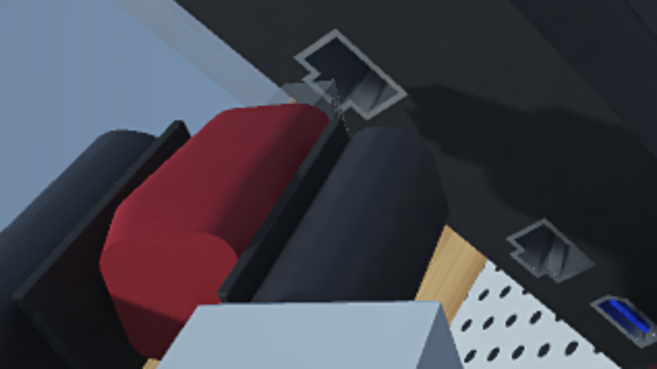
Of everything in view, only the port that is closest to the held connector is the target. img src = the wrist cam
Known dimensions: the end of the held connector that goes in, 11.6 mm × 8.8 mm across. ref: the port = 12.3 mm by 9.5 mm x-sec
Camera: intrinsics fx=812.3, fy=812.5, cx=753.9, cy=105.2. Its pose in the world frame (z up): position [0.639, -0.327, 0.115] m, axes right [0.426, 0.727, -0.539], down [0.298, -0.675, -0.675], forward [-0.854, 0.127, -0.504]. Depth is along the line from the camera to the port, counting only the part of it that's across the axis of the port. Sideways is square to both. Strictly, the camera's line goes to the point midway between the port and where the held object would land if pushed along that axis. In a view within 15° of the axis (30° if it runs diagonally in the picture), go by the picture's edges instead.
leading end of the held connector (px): (319, 119)
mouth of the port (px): (352, 76)
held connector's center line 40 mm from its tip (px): (196, 280)
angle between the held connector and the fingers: 16 deg
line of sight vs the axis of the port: 41 deg
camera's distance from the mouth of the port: 14.0 cm
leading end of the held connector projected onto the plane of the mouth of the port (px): (350, 74)
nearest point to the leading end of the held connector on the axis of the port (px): (321, 121)
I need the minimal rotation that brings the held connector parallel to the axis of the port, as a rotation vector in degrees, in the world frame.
[3, 5, -15]
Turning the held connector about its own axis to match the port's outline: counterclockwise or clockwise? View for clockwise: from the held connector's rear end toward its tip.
counterclockwise
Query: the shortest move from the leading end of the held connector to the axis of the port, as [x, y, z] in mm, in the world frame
[0.0, 0.0, -0.3]
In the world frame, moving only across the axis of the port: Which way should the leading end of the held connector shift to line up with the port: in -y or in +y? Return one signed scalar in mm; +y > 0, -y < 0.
0.0
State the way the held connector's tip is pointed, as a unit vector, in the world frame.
[-0.97, 0.24, -0.10]
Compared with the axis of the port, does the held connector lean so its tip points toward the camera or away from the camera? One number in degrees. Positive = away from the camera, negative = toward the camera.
16
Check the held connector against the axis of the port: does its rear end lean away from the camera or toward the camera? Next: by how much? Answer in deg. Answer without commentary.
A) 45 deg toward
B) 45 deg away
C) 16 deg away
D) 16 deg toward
D
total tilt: 16 deg
